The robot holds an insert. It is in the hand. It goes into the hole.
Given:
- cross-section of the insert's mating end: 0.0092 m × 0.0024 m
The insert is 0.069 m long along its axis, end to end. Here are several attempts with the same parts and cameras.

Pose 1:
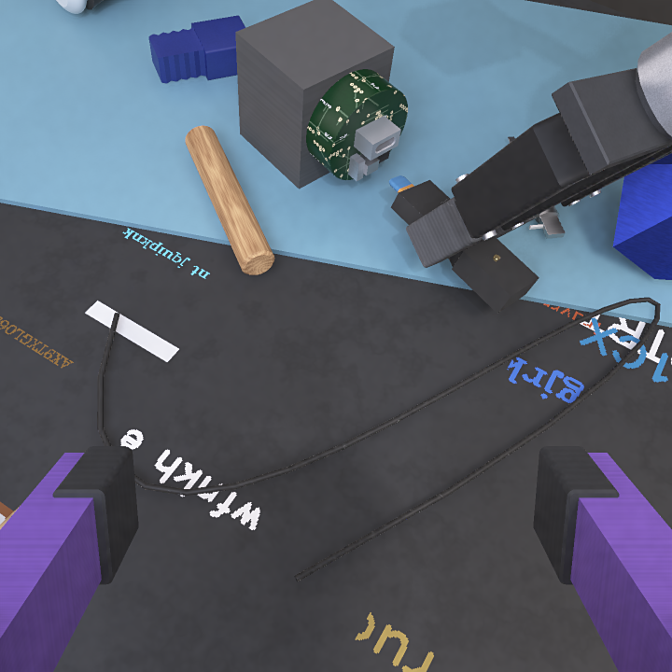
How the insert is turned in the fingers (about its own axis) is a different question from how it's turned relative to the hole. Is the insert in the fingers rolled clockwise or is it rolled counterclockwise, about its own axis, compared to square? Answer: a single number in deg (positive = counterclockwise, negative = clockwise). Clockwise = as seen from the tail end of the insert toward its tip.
-0.3
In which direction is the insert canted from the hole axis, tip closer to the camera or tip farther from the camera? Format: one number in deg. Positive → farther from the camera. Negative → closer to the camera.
-5.7
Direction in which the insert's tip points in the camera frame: [-0.66, -0.70, 0.28]

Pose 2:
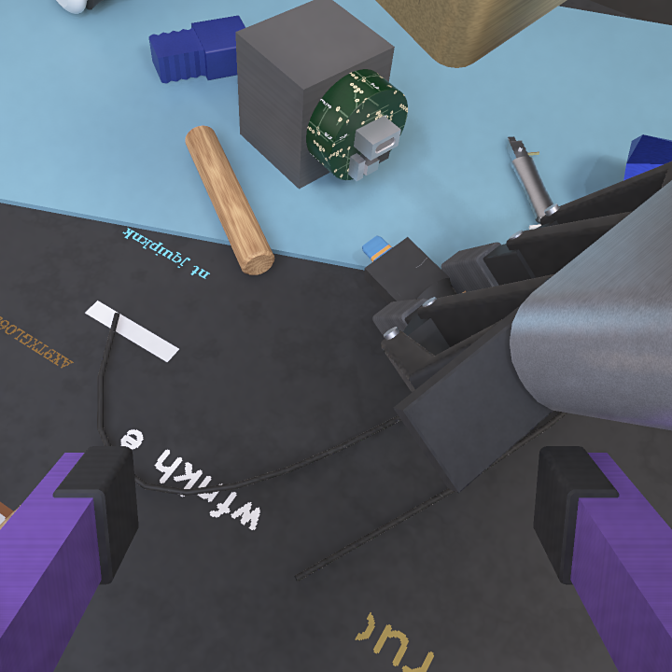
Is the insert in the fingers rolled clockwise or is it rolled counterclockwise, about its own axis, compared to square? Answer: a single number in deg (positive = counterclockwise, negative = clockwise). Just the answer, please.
0.0
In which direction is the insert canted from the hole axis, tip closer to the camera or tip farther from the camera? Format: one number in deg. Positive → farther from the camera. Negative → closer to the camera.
-1.2
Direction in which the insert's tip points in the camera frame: [-0.63, -0.69, 0.36]
